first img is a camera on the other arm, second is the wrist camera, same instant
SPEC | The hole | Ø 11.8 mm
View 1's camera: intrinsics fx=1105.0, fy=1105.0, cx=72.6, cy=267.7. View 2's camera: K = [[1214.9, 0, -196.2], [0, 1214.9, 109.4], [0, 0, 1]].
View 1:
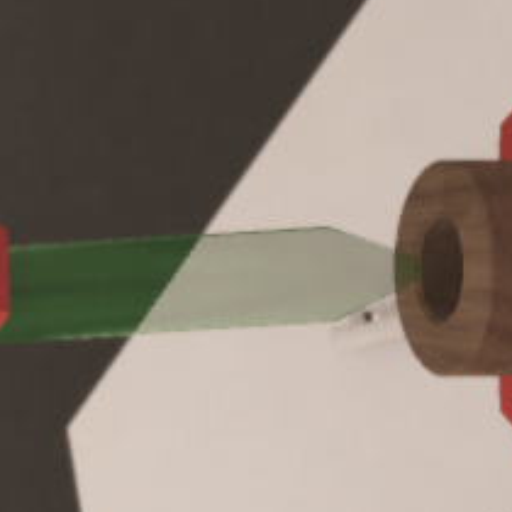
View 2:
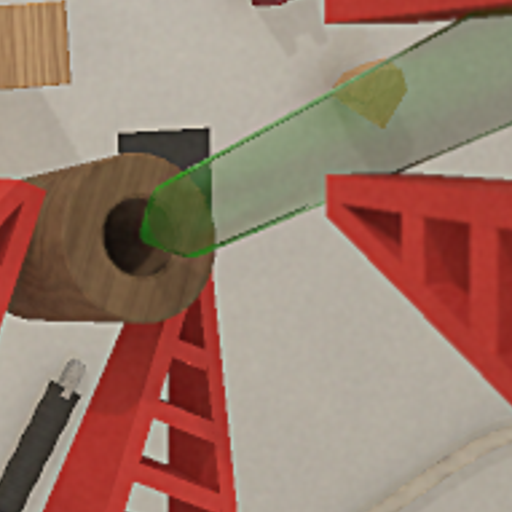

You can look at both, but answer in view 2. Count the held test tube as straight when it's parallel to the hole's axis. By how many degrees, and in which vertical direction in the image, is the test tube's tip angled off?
10° down
